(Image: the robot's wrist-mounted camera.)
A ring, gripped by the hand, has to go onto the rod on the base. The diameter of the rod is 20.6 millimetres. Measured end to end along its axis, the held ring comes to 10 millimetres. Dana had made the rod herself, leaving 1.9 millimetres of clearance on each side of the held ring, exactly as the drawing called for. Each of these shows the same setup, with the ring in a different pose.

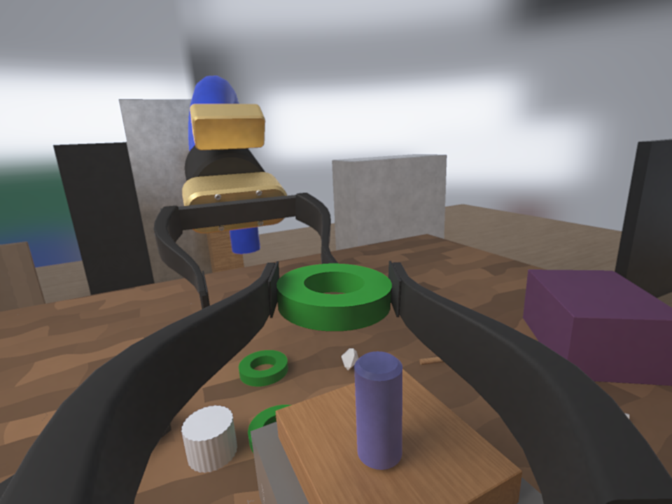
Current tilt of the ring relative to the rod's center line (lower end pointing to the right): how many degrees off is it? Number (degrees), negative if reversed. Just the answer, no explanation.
-3

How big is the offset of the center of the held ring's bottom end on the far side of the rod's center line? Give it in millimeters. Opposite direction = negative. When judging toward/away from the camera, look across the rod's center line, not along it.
0.3

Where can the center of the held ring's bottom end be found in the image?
(334, 304)

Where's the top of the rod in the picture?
(378, 362)

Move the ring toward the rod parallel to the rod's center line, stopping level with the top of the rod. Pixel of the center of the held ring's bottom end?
(337, 362)

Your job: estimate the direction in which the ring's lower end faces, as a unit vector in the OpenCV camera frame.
[0.00, 0.96, 0.29]

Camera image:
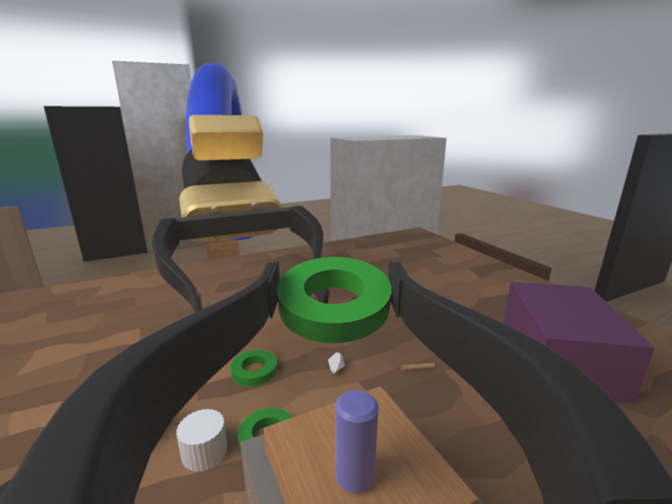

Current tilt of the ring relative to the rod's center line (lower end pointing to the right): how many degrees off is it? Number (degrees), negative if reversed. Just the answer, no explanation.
0

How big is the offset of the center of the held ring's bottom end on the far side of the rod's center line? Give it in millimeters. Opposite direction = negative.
-3.5

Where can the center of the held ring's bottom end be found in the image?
(334, 304)

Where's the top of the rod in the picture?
(357, 402)

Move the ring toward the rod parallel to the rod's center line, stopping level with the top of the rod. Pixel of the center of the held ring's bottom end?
(334, 407)

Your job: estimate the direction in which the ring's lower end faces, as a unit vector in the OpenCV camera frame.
[0.00, 0.87, 0.49]

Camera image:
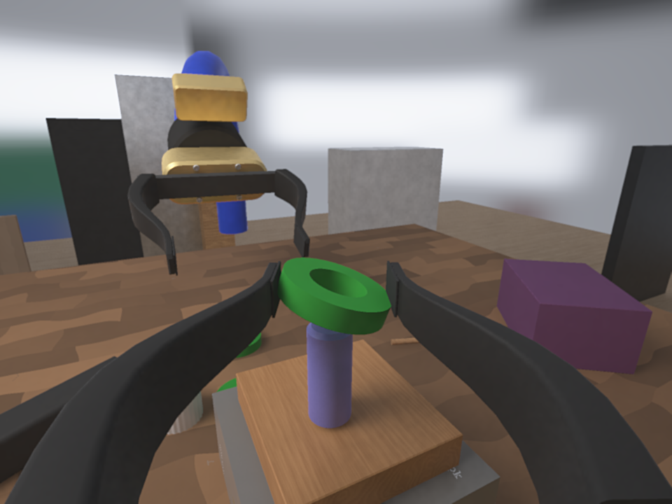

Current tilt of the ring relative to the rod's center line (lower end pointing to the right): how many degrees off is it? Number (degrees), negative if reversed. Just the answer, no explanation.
-18

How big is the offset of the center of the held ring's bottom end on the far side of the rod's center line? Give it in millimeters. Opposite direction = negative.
-8.1

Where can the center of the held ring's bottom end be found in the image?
(330, 303)

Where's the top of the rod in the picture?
(329, 324)

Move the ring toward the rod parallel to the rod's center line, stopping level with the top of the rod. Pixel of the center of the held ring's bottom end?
(330, 334)

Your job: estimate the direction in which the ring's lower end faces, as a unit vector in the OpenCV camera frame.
[-0.32, 0.91, 0.27]

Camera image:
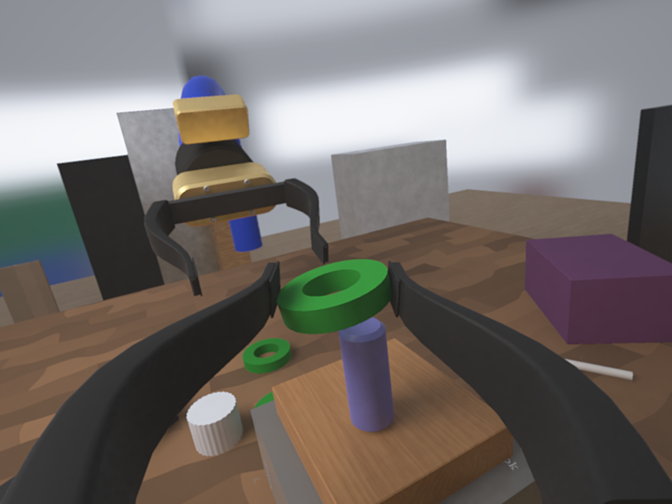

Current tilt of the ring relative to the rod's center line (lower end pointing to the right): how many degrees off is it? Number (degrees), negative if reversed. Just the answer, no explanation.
8

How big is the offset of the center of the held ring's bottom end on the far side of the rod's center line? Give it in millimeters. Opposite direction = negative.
-4.9

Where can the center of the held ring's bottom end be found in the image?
(337, 303)

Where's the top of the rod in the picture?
(361, 325)

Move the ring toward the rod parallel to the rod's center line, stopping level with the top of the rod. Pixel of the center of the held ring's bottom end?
(341, 333)

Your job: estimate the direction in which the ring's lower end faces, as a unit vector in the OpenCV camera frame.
[0.26, 0.92, 0.29]

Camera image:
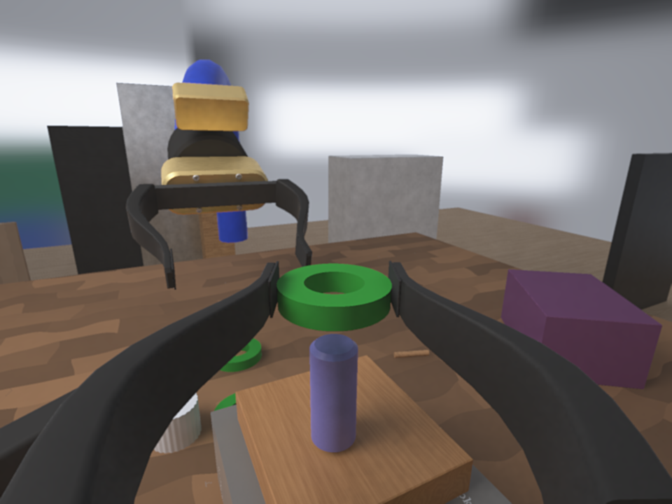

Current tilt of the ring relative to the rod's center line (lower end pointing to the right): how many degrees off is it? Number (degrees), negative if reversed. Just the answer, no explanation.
0

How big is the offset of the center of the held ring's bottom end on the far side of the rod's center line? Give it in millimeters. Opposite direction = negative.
0.2

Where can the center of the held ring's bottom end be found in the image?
(334, 304)

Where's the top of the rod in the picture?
(333, 343)

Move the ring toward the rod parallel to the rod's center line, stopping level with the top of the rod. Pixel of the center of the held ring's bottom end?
(333, 343)

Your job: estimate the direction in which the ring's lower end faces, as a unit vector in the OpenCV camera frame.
[-0.01, 0.96, 0.29]
